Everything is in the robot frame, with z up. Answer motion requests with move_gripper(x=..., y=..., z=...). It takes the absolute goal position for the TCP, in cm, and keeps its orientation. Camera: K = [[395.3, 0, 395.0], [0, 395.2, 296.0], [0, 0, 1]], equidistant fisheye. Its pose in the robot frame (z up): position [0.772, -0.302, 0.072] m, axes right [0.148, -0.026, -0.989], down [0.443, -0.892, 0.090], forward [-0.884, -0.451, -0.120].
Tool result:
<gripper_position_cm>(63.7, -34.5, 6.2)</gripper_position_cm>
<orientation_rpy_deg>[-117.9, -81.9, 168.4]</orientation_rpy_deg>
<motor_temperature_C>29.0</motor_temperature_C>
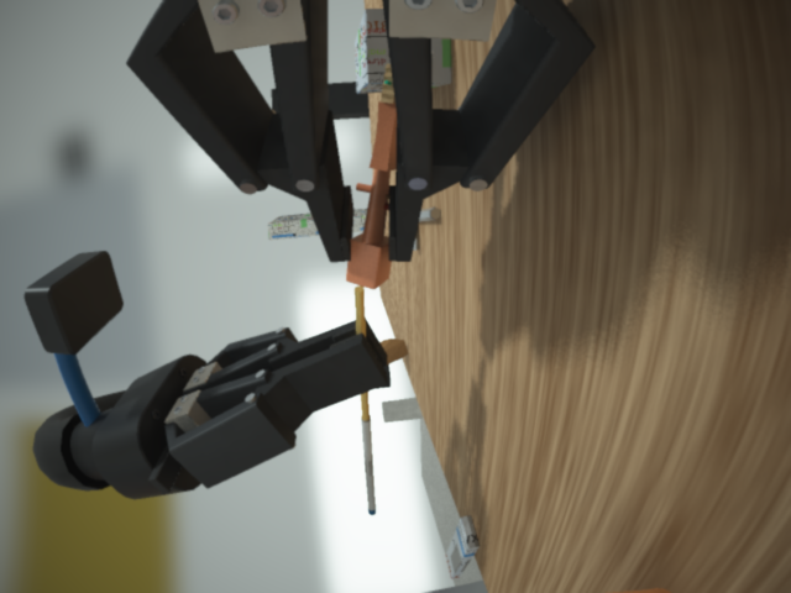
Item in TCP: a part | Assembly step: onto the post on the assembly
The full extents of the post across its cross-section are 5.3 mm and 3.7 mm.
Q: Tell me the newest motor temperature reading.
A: 29.0 C
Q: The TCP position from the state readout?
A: (63.7, -34.5, 6.2)
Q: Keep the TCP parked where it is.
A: move_gripper(x=63.7, y=-34.5, z=6.2)
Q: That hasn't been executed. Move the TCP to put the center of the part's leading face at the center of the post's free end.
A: move_gripper(x=63.5, y=-34.9, z=6.5)
